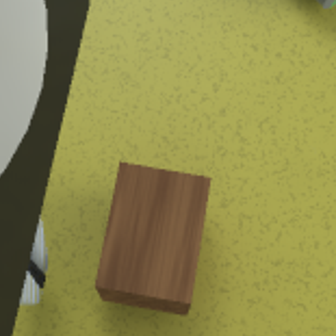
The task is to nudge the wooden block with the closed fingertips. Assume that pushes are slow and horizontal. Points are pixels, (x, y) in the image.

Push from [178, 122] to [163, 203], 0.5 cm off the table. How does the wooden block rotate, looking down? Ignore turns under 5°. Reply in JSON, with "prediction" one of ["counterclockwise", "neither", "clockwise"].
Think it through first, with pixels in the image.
In the image, it goes mostly down.
The center of mass is at [154, 241]. Projected to the push's height, it's at [154, 248].
The push's line passes through the center of mass.
Pushing down, through the center of mass, slides it with almost no turn.
Answer: {"prediction": "neither"}
